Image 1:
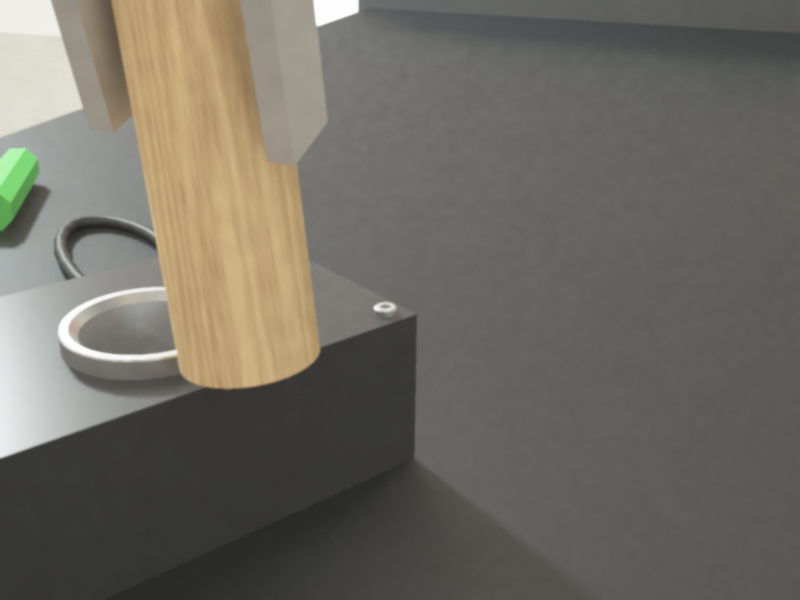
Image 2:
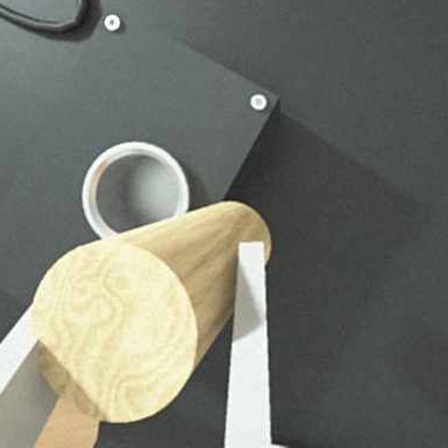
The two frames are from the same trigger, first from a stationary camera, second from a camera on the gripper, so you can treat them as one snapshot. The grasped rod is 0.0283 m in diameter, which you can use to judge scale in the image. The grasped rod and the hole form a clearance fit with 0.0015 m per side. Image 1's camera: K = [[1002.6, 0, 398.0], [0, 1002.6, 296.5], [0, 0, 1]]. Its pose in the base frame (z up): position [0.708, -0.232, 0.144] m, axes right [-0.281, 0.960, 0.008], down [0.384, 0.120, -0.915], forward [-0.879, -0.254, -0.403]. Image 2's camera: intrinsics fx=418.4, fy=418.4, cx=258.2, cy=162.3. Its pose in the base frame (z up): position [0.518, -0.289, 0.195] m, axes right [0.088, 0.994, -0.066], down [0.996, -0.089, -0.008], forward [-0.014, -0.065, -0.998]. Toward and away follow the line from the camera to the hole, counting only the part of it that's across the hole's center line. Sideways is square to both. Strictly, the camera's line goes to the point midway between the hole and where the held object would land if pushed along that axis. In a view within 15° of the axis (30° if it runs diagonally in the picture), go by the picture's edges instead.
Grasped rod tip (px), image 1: x=250, y=356
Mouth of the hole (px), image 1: x=147, y=320
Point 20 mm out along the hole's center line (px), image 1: x=139, y=238
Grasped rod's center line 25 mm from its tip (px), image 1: x=232, y=239
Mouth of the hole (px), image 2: x=134, y=196
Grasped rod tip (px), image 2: x=230, y=242
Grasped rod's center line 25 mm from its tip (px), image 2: x=209, y=258
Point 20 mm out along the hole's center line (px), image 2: x=111, y=201
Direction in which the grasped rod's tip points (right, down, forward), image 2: [0.17, 0.01, 0.99]
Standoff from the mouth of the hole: 5 mm
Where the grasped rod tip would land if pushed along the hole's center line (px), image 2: x=232, y=240
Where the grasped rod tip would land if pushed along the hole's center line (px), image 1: x=251, y=378
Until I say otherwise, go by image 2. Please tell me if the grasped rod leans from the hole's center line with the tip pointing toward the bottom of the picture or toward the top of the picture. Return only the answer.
Down
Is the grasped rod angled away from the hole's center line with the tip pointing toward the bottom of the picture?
Yes
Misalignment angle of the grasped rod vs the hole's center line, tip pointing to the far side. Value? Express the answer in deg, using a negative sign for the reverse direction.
-5.2
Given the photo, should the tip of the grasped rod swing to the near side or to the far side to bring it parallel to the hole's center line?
Far side
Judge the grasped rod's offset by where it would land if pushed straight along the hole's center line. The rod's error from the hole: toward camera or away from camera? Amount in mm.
Toward camera, 25 mm.
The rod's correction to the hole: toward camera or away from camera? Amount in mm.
Away from camera, 25 mm.
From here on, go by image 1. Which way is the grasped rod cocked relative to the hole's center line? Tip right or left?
Right
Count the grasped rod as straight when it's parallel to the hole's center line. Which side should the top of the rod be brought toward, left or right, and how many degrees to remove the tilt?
Right, 4.8°
